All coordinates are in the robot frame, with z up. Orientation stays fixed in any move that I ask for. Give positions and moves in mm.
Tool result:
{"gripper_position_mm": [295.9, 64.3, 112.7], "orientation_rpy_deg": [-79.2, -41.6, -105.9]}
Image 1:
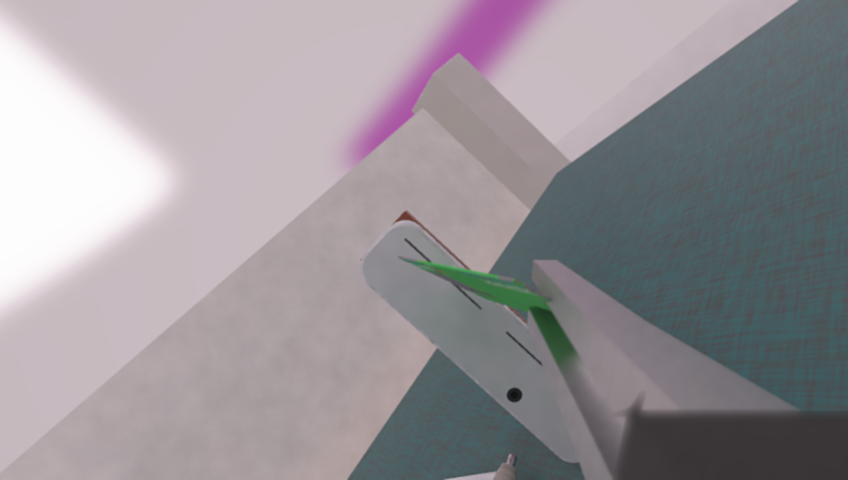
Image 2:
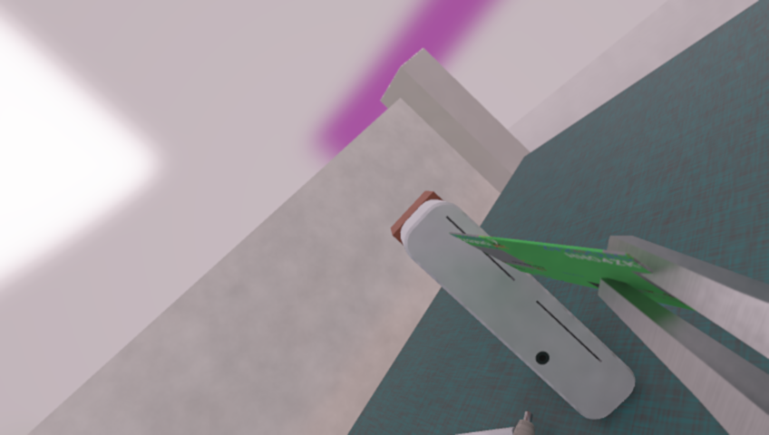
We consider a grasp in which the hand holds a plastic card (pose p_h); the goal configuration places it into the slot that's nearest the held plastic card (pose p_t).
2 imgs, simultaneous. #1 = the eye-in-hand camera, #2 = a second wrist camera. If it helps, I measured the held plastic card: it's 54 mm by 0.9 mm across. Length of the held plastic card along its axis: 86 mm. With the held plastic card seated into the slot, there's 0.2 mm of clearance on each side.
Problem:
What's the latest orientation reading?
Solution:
[-79.2, -41.6, -105.9]

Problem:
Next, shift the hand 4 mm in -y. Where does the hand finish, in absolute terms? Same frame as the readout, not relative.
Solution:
[295.9, 60.3, 112.7]
